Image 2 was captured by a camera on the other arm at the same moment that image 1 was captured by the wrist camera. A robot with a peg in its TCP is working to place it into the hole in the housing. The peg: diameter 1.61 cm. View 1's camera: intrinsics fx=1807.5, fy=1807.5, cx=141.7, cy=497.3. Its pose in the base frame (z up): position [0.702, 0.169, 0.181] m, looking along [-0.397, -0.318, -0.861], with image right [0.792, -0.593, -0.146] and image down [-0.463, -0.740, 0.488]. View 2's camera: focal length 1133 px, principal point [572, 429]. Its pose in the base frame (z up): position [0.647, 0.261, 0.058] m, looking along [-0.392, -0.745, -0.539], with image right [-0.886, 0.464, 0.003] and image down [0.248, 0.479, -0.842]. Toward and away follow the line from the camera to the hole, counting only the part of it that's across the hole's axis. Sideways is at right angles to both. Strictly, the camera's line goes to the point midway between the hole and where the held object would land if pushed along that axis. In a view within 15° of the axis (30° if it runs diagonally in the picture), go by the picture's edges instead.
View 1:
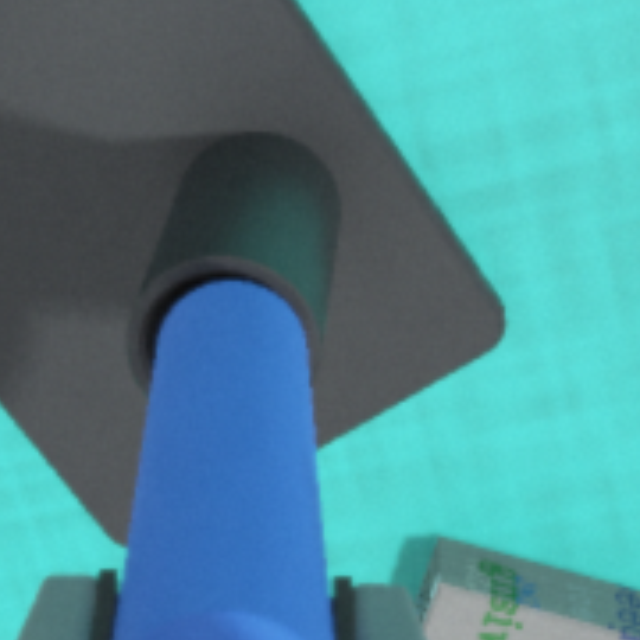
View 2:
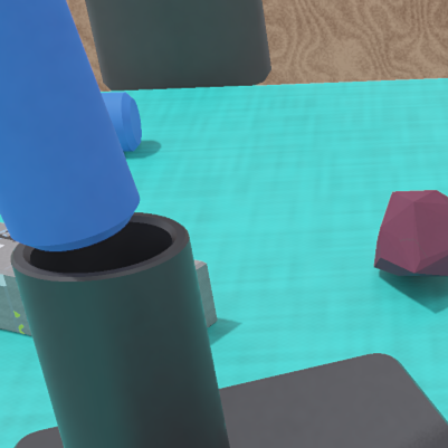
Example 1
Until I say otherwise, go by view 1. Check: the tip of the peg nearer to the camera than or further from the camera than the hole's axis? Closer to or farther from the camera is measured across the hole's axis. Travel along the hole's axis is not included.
nearer
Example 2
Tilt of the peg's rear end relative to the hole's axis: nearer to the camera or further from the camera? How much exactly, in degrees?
8 degrees nearer
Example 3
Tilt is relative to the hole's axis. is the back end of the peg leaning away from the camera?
no
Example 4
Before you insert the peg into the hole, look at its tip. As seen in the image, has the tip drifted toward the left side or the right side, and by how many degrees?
The left side, 4 degrees
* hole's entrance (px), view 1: [222, 349]
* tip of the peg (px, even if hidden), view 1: [231, 348]
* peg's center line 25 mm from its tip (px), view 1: [229, 429]
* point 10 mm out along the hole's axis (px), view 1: [212, 388]
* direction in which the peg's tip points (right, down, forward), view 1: [0.05, -0.39, 0.92]
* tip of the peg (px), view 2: [80, 226]
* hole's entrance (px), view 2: [101, 242]
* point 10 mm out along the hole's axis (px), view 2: [83, 167]
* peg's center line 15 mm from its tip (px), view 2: [33, 113]
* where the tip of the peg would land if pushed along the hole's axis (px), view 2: [85, 246]
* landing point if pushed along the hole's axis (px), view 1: [234, 337]
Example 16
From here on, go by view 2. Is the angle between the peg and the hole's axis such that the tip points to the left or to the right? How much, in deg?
8 degrees right
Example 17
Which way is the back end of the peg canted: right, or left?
It's canted left.
